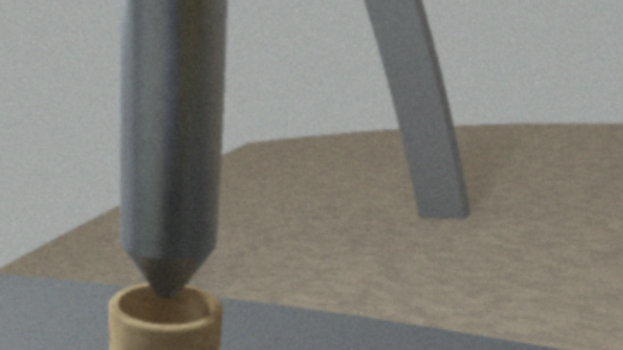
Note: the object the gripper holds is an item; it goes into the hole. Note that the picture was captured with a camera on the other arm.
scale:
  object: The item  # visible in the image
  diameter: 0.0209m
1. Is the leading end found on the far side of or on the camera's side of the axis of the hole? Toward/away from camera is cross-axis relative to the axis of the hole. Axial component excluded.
far side
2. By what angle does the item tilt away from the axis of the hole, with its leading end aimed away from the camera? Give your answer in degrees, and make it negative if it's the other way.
+1
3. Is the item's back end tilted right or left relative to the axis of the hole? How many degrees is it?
0°
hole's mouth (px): (166, 303)
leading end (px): (166, 294)
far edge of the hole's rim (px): (167, 284)
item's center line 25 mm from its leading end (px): (169, 186)
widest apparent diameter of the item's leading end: 21 px
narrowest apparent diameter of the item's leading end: 9 px
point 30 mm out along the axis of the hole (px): (170, 168)
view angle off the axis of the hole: 66°
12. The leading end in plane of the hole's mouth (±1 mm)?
yes
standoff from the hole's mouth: 0.2 mm
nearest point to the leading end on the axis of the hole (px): (166, 302)
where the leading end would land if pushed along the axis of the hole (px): (166, 295)
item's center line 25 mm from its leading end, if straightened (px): (170, 185)
